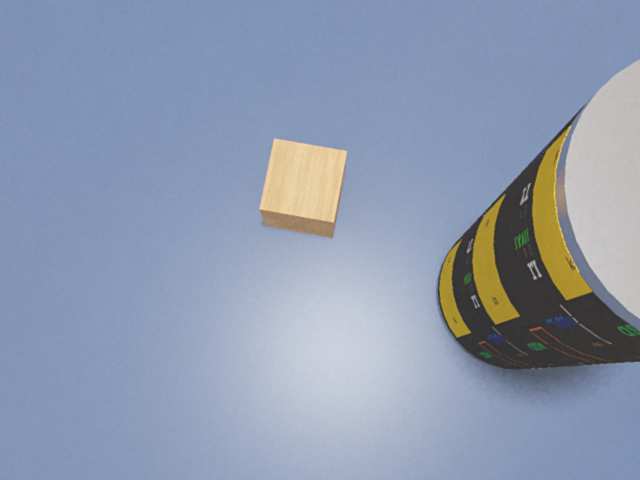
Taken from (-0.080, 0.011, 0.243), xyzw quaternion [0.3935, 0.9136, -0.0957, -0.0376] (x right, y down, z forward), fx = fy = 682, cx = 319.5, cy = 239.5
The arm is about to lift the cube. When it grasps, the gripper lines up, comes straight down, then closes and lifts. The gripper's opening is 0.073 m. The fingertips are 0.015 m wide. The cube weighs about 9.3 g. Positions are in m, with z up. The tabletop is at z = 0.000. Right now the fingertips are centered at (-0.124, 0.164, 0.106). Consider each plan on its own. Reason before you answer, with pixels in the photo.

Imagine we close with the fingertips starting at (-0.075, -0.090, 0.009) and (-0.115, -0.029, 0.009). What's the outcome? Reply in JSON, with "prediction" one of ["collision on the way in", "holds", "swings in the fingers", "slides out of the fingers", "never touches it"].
Open fingertips: (108, 194) and (310, 230)
Their height above the table: 0.009 m
Way in: a finger hits the cube at (318, 200).
Answer: {"prediction": "collision on the way in"}

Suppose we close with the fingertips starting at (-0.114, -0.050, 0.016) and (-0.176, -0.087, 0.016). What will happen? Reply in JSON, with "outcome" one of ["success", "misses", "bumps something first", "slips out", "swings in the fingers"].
Open fingertips: (264, 188) and (310, 0)
Their height above the table: 0.016 m
Way in: a finger hits the cube at (264, 187).
Answer: {"outcome": "bumps something first"}
